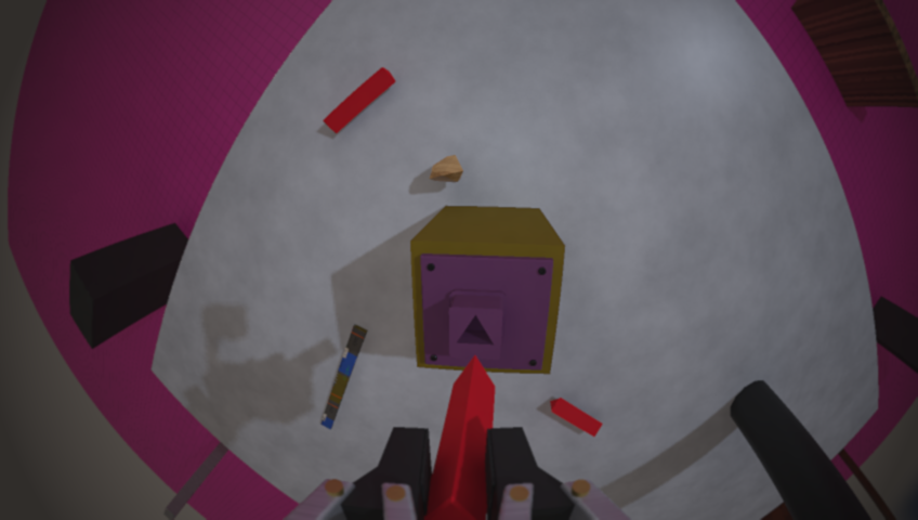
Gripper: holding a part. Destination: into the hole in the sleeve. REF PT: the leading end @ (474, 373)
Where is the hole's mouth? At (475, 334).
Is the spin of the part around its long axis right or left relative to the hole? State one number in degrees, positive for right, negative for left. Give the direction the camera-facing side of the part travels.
0
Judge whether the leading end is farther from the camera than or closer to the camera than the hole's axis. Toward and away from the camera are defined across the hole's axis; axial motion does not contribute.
Farther
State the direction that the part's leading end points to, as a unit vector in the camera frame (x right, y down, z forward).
[0.12, -0.29, 0.95]
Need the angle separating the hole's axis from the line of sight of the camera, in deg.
30
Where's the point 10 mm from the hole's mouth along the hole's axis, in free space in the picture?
(473, 345)
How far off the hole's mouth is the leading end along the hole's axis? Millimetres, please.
28 mm
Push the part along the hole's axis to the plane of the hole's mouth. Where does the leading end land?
(479, 340)
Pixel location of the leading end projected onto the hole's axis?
(470, 367)
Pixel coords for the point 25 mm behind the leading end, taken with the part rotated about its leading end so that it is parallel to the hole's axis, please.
(469, 413)
